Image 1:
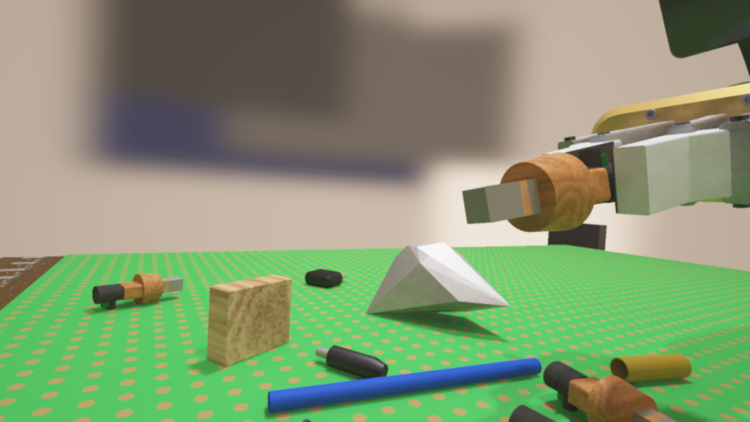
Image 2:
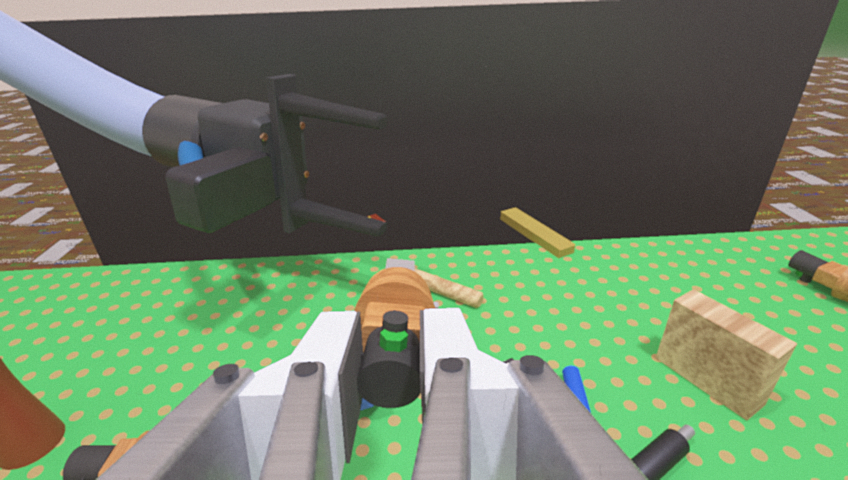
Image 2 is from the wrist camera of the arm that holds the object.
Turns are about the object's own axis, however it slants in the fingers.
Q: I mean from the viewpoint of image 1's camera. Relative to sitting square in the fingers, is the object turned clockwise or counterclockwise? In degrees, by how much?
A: 7.4 degrees counterclockwise

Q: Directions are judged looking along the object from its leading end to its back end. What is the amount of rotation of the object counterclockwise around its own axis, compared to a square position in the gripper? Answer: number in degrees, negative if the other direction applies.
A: 7.4

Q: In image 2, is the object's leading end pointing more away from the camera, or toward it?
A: away

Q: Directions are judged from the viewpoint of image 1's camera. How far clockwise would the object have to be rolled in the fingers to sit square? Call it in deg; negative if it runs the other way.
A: 7.4
